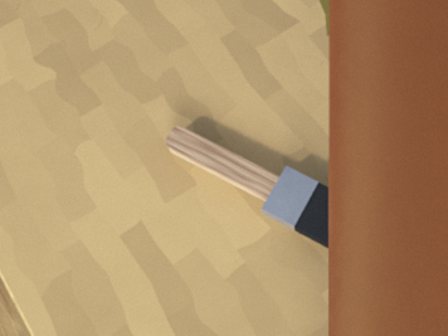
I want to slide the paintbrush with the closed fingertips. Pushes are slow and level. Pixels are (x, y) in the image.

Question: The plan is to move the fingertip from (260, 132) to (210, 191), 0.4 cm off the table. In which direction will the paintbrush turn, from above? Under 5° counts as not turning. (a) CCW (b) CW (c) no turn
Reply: a
